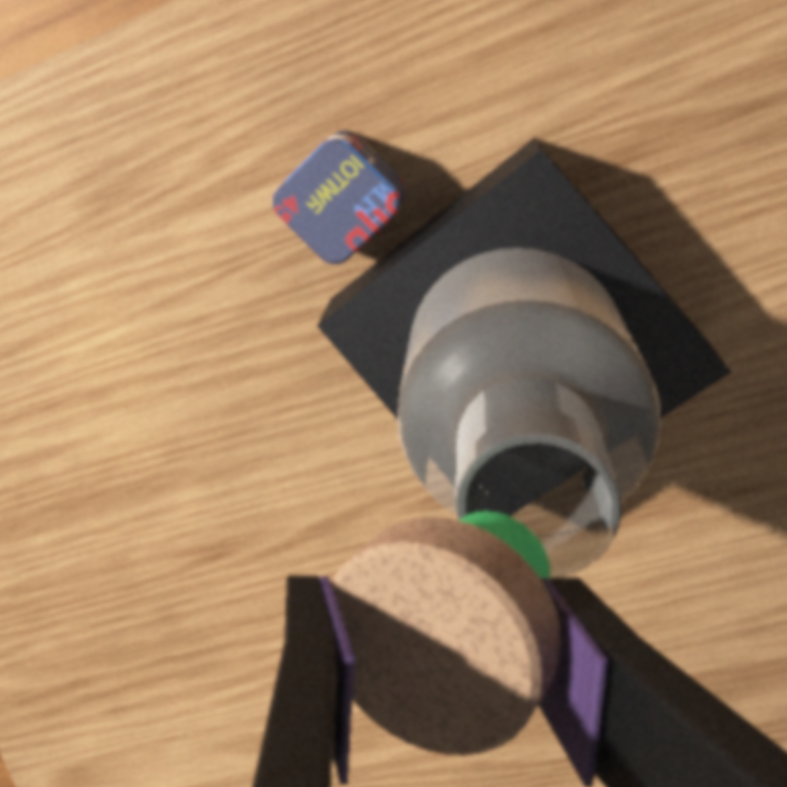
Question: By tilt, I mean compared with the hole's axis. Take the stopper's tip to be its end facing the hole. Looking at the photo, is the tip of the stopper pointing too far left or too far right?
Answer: It's pointing too far right.
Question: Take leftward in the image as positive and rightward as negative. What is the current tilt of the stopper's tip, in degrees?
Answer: -18.3°
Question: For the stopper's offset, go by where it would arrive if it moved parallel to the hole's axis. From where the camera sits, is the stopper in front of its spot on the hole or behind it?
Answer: behind
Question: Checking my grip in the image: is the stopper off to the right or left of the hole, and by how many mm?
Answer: Left, 7 mm
